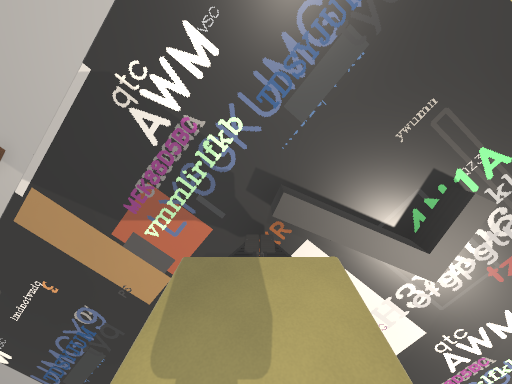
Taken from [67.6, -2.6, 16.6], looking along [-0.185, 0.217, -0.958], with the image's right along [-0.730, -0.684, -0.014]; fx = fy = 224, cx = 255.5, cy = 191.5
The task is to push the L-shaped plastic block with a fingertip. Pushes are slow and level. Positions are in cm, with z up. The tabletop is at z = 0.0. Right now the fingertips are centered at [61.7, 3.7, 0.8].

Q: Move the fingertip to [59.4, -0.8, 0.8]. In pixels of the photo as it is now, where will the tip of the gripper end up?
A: [321, 220]

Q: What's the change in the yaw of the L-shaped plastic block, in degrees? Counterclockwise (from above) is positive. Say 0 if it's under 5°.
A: -13
